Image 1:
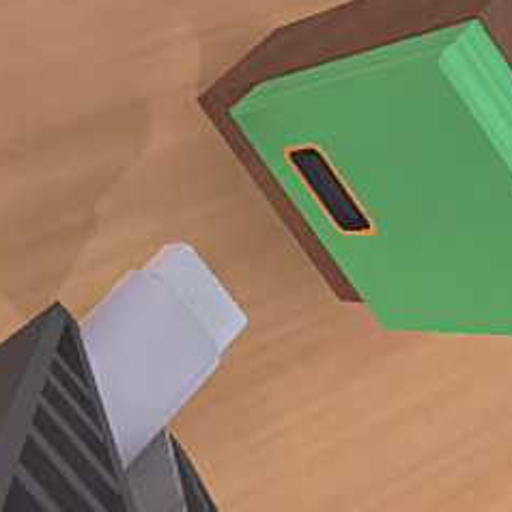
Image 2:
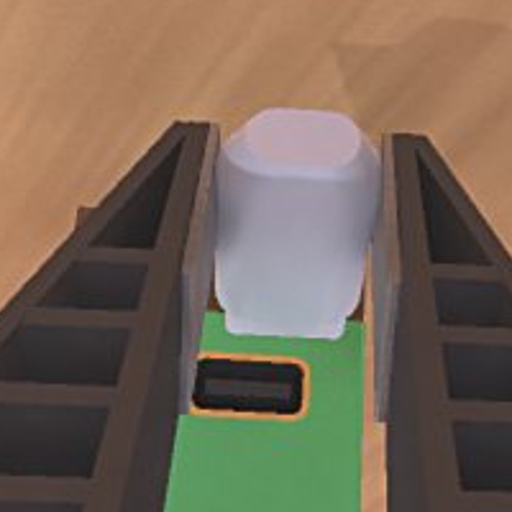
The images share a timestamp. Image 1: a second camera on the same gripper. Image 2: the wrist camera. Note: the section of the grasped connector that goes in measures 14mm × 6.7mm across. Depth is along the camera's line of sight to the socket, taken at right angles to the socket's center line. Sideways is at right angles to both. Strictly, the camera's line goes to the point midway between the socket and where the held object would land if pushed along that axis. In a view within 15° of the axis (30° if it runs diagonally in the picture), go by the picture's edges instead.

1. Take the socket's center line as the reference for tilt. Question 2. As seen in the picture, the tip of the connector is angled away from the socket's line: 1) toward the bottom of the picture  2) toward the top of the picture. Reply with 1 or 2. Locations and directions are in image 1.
2

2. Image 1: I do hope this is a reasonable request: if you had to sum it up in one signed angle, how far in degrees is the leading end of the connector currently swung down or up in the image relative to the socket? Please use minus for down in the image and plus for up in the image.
+2°

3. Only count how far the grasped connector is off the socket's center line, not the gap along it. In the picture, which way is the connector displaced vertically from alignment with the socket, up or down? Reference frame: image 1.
Up

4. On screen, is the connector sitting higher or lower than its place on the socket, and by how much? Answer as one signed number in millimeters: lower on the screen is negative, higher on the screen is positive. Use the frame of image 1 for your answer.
+2.8 mm

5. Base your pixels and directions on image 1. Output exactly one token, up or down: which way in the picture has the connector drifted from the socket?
up
